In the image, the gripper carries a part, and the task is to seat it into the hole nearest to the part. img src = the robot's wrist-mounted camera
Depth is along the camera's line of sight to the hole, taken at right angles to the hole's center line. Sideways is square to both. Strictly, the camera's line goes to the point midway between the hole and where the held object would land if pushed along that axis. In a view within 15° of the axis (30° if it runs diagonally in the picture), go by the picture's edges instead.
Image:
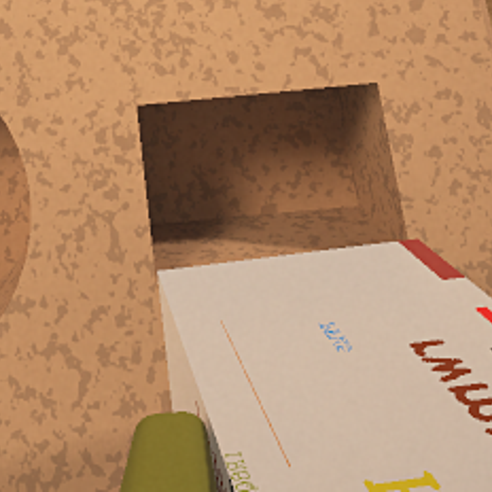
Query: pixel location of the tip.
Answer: (301, 346)

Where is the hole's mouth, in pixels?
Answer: (269, 179)

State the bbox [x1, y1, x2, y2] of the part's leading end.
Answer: [156, 238, 451, 461]

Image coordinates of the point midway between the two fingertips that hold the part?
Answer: (416, 477)

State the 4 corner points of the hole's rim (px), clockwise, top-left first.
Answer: (136, 105), (377, 82), (412, 259), (156, 281)

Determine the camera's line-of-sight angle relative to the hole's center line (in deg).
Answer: 15.6 deg

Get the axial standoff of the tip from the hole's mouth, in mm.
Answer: 13.9 mm

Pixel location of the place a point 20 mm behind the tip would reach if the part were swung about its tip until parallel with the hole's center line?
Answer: (360, 466)

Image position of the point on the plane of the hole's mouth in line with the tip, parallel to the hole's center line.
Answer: (275, 291)

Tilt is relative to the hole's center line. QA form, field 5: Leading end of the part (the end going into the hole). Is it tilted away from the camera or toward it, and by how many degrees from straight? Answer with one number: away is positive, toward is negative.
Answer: -4.8°

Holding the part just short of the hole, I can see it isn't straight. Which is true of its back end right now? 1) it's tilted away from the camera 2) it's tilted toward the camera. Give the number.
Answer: 1

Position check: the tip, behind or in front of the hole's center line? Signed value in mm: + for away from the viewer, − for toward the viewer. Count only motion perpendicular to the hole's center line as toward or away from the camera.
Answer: 9.9

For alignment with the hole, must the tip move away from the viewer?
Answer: No

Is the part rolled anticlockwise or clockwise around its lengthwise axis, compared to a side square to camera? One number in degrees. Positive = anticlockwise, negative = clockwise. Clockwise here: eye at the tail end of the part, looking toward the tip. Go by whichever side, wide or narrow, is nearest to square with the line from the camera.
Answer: -28.1

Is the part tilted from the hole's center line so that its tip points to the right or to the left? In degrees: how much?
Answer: Left, 3.5 deg

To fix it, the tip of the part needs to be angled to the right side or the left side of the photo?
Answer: It needs to be angled to the right side.

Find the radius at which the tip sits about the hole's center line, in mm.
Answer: 11.7 mm
